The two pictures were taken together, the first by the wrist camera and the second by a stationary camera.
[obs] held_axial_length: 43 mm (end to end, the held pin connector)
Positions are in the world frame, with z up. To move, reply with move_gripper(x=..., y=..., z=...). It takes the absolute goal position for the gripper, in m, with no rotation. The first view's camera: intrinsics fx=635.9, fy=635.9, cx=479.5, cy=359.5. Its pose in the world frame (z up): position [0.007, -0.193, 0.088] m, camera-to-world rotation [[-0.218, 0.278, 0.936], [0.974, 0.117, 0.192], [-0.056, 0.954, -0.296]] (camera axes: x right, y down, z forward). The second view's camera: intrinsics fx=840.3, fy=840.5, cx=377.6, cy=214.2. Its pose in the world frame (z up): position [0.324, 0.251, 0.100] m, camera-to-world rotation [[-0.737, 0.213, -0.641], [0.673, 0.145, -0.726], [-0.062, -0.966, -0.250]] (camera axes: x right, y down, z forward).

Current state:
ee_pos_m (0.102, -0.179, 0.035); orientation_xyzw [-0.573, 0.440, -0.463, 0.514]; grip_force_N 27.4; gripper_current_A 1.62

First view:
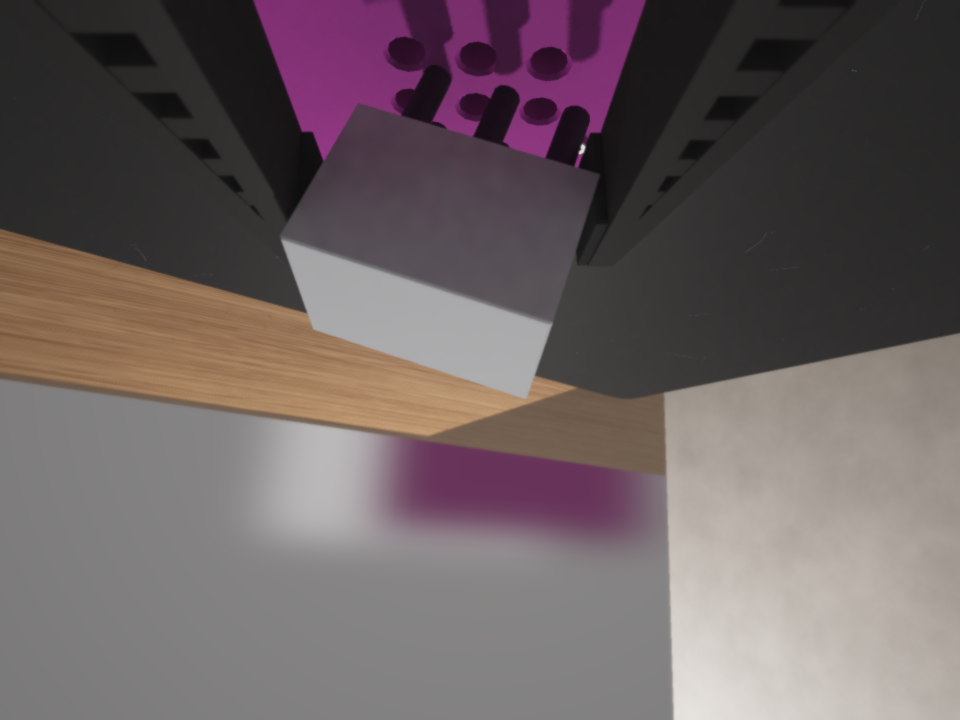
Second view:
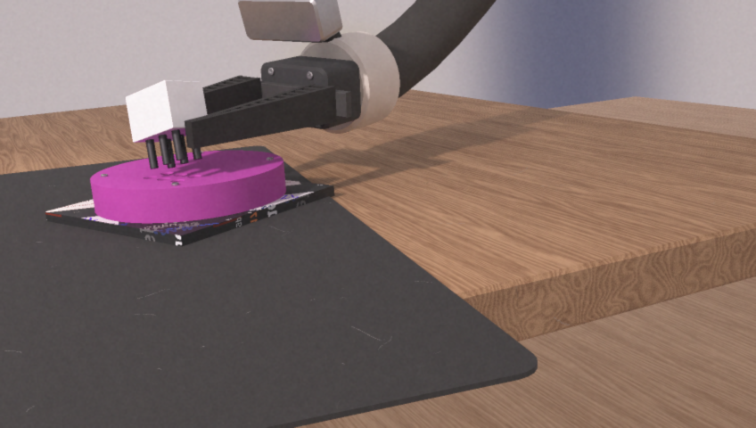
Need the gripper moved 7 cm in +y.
move_gripper(x=0.102, y=-0.109, z=0.035)
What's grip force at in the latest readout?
27.4 N
